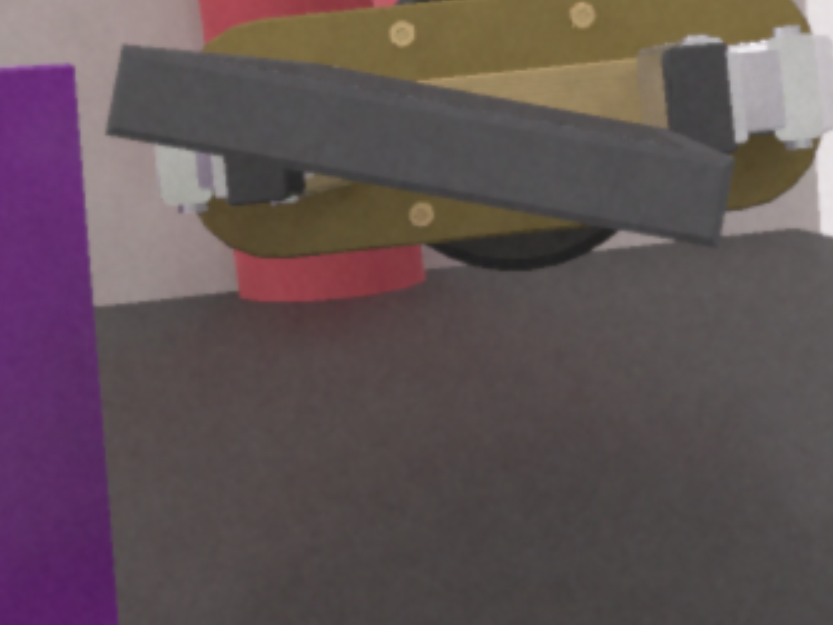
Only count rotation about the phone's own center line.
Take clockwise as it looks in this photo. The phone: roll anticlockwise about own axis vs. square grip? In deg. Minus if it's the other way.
-17
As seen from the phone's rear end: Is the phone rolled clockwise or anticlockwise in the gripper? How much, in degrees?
Anticlockwise, 17 degrees
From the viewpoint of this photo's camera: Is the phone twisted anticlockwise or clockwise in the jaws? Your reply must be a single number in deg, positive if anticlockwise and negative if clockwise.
-17
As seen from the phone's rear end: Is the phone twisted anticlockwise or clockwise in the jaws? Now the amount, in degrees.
Anticlockwise, 17 degrees
